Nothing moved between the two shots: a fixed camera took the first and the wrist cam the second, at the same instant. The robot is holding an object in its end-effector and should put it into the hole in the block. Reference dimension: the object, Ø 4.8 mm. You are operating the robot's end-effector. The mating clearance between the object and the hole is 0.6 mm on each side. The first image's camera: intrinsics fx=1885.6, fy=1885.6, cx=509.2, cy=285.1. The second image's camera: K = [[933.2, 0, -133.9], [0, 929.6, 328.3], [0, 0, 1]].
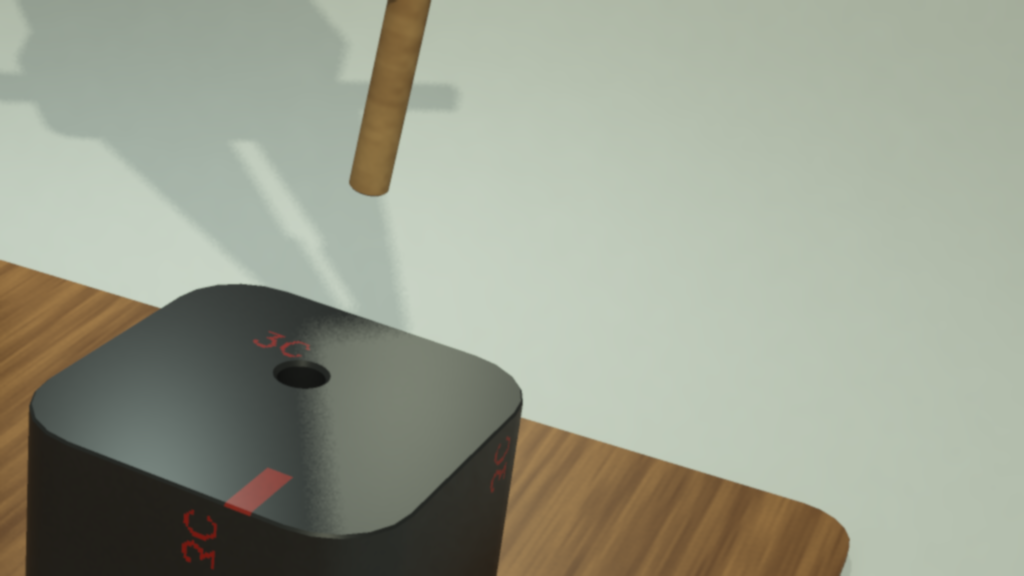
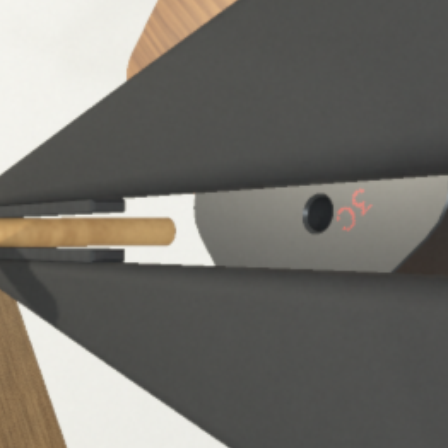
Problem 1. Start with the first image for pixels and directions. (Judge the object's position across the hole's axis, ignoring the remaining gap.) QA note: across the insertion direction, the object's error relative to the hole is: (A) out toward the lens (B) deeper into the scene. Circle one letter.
A

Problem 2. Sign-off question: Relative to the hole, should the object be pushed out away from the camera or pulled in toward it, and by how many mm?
Out away from the camera, 1.8 mm

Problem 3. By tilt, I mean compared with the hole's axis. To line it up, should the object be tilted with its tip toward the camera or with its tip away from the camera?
Tilt it 4° with its tip toward the camera.

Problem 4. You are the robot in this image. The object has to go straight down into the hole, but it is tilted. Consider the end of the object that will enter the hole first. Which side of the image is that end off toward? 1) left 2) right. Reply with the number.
1

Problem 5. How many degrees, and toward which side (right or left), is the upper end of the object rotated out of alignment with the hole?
6° to the right

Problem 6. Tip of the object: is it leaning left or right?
Left.

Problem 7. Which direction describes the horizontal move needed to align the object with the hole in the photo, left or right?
Left

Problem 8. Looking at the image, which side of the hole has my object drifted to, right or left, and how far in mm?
Right, 5.8 mm

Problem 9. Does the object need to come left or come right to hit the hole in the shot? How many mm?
Left, 5.8 mm
